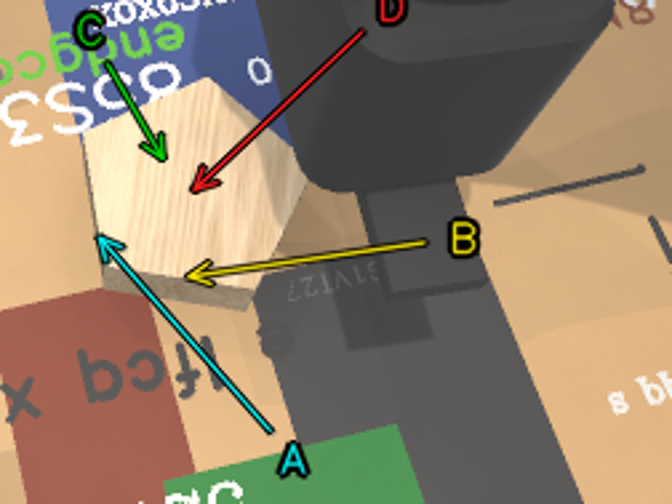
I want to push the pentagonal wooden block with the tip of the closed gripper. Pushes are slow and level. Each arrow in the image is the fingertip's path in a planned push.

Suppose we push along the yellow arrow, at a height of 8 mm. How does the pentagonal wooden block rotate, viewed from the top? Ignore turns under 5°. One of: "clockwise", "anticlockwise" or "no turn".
clockwise
